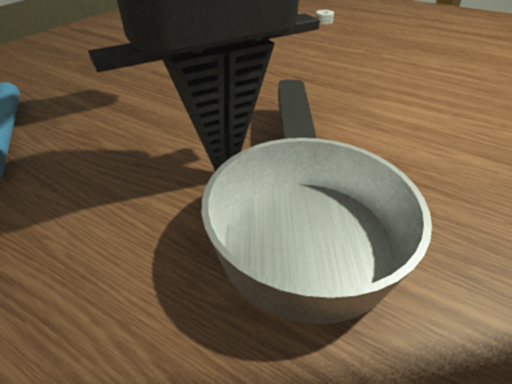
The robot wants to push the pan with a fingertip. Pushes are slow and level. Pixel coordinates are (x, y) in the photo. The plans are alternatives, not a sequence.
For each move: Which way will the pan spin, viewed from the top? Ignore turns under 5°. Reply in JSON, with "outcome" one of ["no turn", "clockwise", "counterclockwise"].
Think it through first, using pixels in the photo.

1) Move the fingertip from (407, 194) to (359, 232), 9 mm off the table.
Center of mass: (307, 216)
Looking along the push, its line passes 27 mm left of the center of mass.
Pushing on the left turns it clockwise.
Answer: {"outcome": "clockwise"}

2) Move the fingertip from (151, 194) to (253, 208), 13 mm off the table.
Center of mass: (307, 216)
The line of the push goes through the center of mass.
That leaves almost no lever to turn it.
Answer: {"outcome": "no turn"}

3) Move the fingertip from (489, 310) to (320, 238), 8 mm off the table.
Center of mass: (307, 216)
Looking along the push, its line passes 8 mm left of the center of mass.
Pushing on the left turns it clockwise.
Answer: {"outcome": "clockwise"}

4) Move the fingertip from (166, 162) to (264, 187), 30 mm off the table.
Center of mass: (307, 216)
Looking along the push, its line passes 3 mm right of the center of mass.
That leaves almost no lever to turn it.
Answer: {"outcome": "no turn"}

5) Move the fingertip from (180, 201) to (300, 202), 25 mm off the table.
Center of mass: (307, 216)
Looking along the push, its line passes 1 mm right of the center of mass.
That leaves almost no lever to turn it.
Answer: {"outcome": "no turn"}
